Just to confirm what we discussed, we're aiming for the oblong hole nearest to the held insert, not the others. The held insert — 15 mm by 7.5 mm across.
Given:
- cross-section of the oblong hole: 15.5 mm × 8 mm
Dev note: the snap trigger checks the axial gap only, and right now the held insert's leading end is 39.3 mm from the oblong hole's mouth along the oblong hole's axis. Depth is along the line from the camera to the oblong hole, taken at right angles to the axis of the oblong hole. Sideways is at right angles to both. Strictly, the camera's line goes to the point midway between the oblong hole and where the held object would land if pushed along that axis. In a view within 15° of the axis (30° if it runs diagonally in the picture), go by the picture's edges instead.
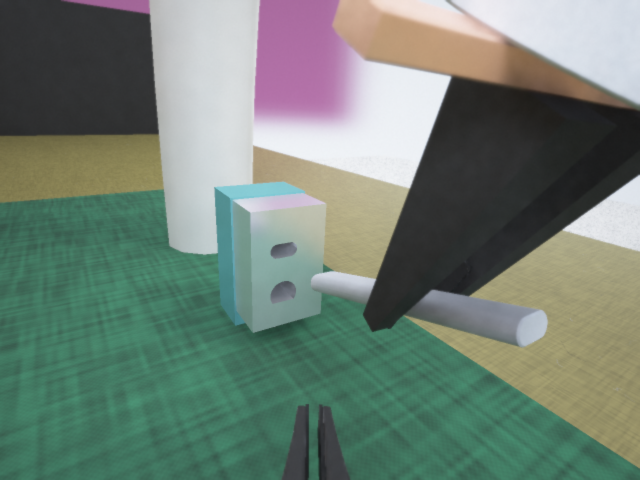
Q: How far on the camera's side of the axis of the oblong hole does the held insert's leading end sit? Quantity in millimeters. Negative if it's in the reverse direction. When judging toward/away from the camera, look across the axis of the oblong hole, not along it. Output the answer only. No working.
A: 0
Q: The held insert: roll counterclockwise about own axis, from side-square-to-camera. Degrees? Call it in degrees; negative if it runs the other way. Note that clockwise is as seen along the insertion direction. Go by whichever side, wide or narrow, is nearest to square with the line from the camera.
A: 20
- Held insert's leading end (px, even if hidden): [324, 281]
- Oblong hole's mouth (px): [284, 250]
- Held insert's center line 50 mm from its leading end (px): [413, 301]
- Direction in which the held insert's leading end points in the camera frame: [-0.58, -0.05, 0.82]
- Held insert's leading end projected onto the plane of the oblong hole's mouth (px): [284, 250]
